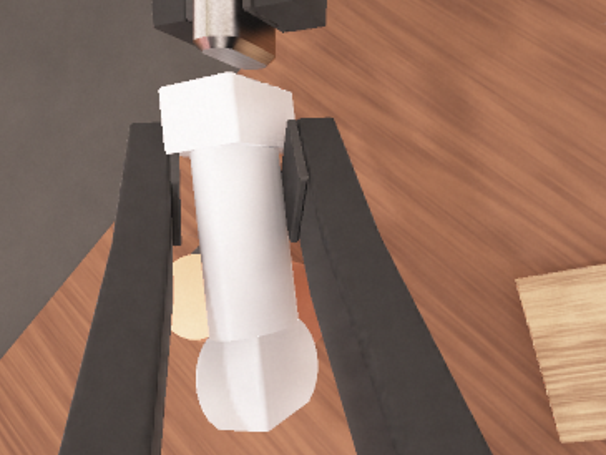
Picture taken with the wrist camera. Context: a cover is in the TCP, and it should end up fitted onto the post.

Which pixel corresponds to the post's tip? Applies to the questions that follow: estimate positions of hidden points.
(235, 59)
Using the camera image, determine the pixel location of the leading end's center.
(229, 90)
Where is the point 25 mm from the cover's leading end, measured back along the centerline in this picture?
(244, 226)
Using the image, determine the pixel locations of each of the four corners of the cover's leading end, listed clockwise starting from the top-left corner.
(156, 88), (230, 70), (293, 91), (227, 105)
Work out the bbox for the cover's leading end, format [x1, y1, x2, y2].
[156, 70, 293, 105]
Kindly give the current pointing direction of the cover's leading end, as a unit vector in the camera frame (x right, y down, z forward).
[-0.10, -0.99, 0.11]
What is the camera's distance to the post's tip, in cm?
12.2 cm
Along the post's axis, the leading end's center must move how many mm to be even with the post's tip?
4.1 mm
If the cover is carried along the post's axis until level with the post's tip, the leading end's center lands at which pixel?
(228, 68)
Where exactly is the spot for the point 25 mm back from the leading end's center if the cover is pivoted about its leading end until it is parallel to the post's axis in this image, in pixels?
(229, 227)
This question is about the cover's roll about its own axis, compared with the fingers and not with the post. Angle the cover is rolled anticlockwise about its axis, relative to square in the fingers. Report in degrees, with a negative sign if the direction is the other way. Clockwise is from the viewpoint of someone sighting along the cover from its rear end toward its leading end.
+31
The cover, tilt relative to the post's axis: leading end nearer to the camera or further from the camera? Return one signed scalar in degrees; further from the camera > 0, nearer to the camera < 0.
+1
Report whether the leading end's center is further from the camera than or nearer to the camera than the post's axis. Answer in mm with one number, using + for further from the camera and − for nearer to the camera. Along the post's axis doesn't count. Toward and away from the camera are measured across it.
+6.8
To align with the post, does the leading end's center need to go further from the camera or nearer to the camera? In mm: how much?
6.8 mm nearer
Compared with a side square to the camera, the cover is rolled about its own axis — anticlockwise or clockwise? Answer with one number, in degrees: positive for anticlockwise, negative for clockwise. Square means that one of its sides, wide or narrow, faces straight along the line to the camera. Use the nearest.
+26
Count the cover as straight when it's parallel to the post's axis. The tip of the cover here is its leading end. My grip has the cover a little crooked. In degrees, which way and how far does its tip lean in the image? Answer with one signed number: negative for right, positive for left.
6°
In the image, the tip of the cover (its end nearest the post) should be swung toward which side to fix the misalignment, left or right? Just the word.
right
